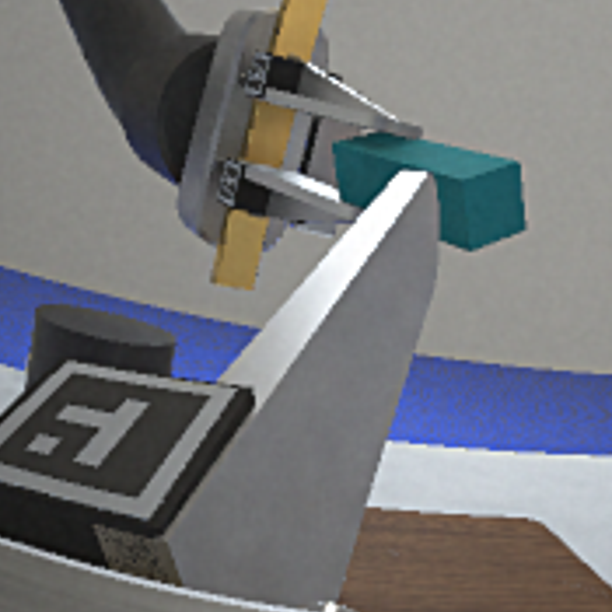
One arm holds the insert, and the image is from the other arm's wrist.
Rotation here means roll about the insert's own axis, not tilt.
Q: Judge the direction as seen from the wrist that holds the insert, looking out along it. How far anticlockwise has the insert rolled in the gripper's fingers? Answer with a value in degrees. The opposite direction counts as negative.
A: -25.2
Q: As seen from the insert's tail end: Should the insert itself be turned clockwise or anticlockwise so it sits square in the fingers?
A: anticlockwise
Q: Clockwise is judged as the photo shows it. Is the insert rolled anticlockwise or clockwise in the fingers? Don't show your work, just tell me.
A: anticlockwise
